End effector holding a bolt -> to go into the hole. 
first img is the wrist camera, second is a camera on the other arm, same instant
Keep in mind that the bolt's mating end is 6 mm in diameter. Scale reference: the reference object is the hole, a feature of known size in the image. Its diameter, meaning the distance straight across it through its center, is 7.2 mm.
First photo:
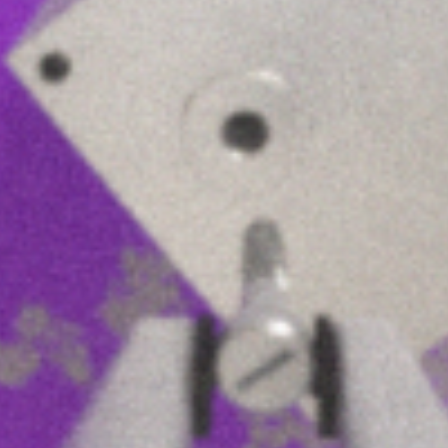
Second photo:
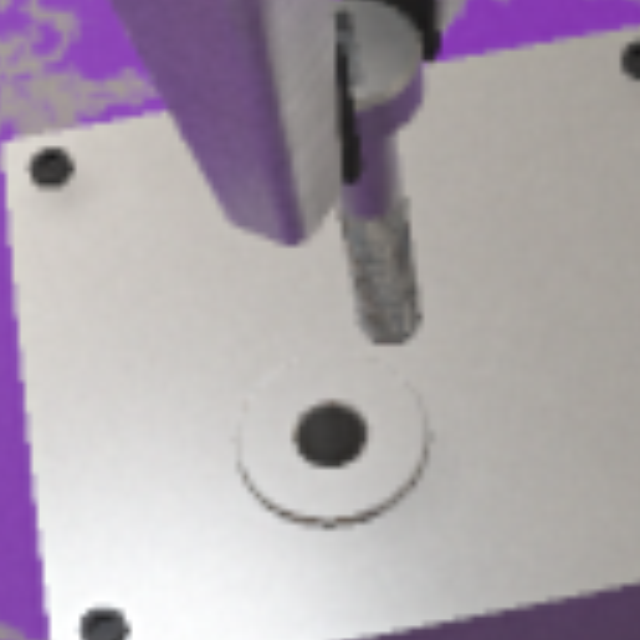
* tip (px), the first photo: [262, 237]
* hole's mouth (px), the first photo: [244, 133]
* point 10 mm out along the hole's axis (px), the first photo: [243, 155]
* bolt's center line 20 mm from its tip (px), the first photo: [263, 297]
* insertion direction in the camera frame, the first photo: [-0.01, -0.19, 0.98]
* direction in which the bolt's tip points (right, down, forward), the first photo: [-0.02, -0.18, 0.98]
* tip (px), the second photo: [390, 320]
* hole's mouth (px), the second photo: [331, 434]
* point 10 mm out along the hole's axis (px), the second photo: [321, 387]
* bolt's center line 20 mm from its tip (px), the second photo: [370, 197]
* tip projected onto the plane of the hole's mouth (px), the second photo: [407, 439]
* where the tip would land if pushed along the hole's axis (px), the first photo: [263, 178]
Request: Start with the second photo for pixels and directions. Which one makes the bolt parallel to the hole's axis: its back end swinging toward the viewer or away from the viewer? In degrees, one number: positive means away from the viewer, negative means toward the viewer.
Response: -1
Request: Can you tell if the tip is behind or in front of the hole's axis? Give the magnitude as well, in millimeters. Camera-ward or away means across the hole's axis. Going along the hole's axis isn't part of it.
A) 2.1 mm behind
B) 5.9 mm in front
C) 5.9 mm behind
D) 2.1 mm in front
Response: D
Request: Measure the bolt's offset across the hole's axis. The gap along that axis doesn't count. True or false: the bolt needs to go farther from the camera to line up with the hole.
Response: True
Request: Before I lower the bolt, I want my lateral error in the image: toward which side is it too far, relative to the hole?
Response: The right.
